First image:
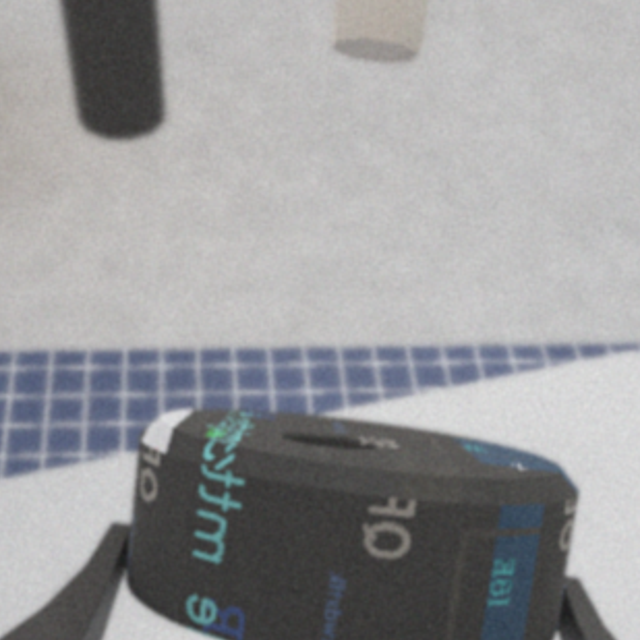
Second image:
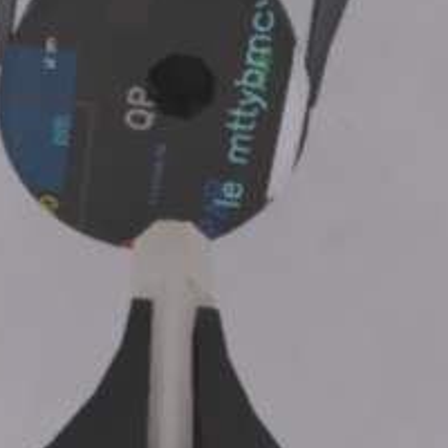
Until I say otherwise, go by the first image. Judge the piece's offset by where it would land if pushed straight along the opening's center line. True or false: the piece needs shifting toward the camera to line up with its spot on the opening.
True
